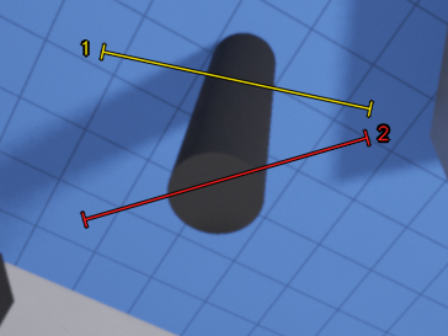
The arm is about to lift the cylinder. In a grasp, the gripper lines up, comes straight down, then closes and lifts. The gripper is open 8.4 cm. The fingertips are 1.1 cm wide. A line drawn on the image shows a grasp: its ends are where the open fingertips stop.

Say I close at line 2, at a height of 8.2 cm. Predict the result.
It's held firmly, and lifts cleanly.
